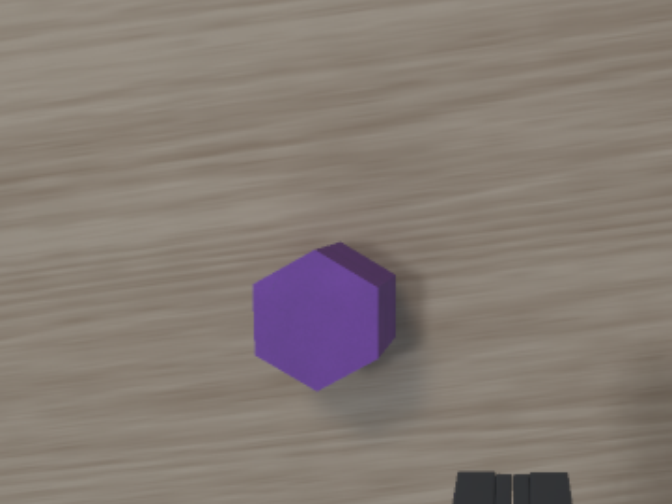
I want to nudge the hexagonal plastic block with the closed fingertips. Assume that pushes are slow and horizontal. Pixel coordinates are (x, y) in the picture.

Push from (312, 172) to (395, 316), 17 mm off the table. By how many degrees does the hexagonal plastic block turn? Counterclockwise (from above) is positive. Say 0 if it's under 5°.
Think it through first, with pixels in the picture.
In the picture, it goes mostly down.
The center of mass is at (329, 312).
The push's line passes right of the center of mass.
Pushing down, right of the center of mass, turns it clockwise.
Answer: -67
